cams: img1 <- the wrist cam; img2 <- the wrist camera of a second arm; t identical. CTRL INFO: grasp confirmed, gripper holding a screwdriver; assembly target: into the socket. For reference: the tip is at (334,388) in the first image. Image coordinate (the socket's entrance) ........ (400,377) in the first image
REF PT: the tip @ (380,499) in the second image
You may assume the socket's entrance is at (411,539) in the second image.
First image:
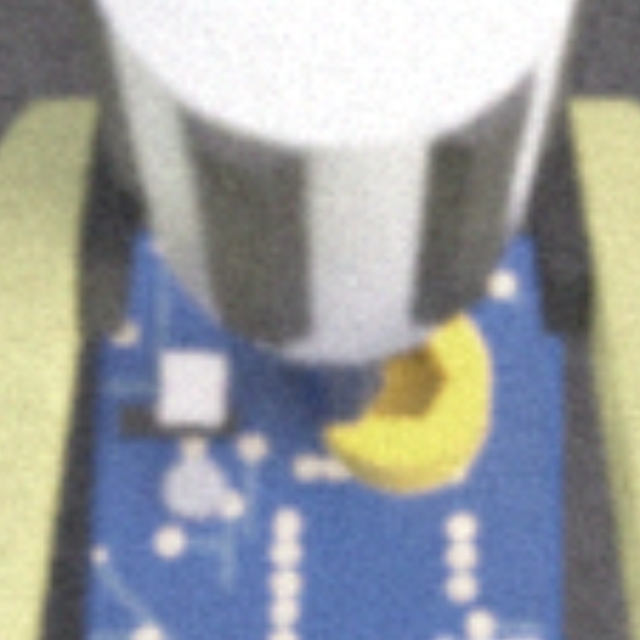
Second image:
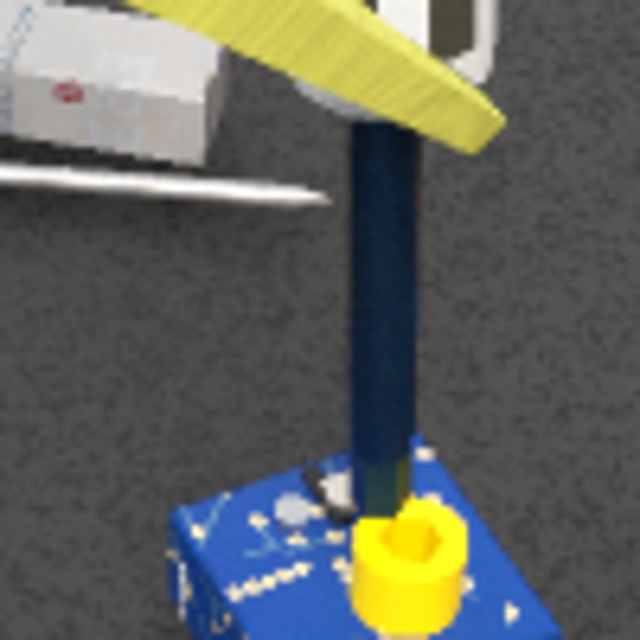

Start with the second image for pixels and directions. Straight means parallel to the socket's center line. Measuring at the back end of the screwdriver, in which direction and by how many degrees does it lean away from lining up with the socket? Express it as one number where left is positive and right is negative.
+3°

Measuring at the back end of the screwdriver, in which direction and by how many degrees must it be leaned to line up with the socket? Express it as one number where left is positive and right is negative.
-3°

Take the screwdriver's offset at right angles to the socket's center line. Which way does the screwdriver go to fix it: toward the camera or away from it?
Toward the camera, 3 mm.

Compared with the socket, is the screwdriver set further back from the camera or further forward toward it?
Further back

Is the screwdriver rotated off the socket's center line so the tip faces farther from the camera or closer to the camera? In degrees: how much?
Farther, 4 deg

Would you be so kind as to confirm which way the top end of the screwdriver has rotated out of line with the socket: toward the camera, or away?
Toward

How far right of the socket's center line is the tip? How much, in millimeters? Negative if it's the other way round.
-4
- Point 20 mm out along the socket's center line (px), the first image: (394,299)
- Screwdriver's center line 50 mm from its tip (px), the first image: (334,238)
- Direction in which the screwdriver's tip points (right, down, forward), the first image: [0.00, 0.36, 0.93]
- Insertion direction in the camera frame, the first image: [0.04, 0.43, 0.90]
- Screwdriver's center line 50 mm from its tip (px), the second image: (386,168)
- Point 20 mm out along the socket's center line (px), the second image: (425,409)
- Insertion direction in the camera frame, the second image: [-0.05, 0.72, 0.69]
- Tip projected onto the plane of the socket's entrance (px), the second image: (379,515)
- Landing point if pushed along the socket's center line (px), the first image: (335,397)
